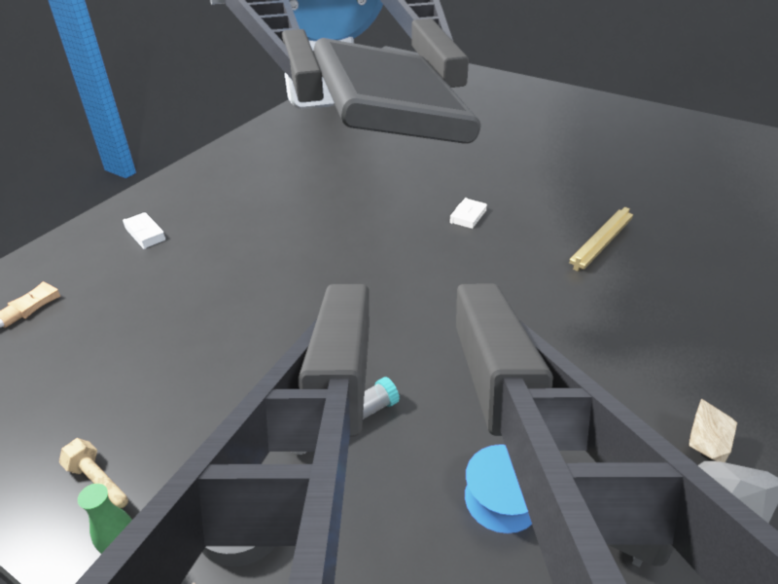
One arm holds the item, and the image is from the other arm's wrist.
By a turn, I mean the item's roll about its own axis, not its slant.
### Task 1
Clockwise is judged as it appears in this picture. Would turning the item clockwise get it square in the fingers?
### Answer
no
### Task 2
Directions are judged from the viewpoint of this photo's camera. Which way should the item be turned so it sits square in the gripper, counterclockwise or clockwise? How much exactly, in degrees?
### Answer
counterclockwise, 14°
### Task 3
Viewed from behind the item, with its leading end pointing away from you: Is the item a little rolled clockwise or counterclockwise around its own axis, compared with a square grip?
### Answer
counterclockwise
